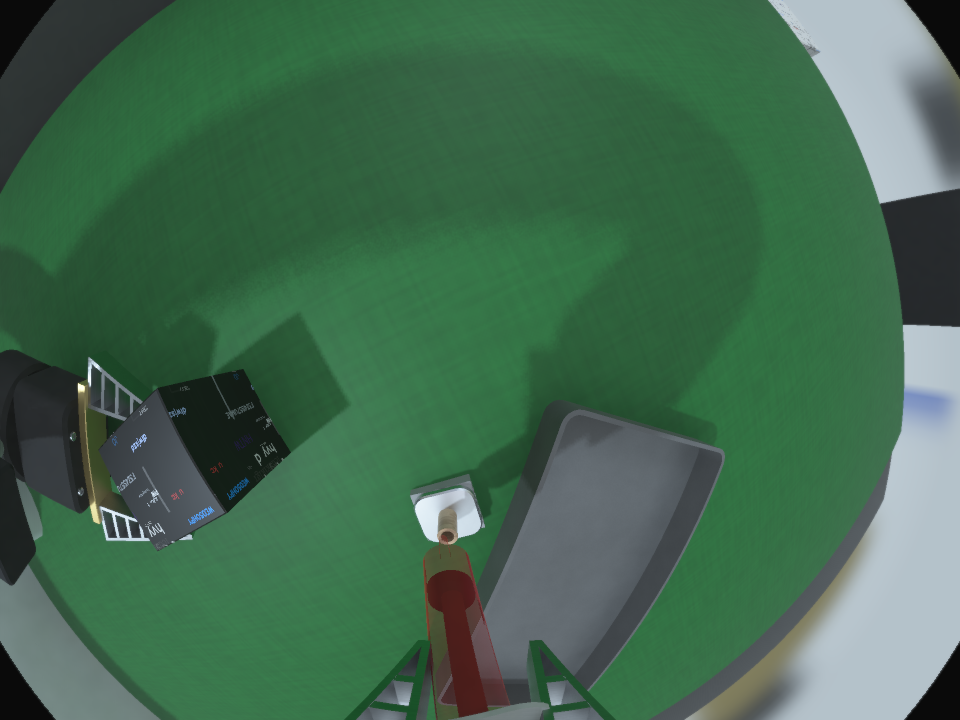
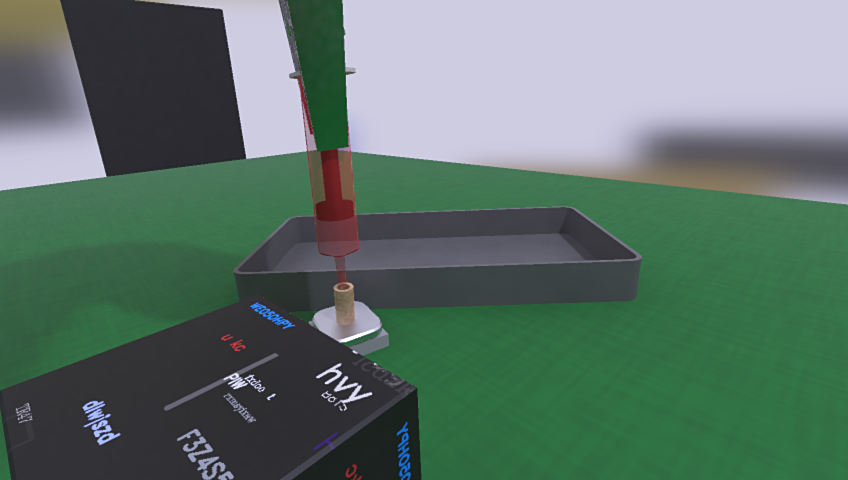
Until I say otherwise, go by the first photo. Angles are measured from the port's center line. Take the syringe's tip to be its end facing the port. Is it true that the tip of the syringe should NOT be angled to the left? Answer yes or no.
yes

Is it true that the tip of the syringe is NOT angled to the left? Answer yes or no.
no

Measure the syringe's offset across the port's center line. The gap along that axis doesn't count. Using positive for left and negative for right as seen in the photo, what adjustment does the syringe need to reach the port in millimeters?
-2.0 mm

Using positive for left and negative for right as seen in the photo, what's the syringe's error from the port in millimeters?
+2.0 mm
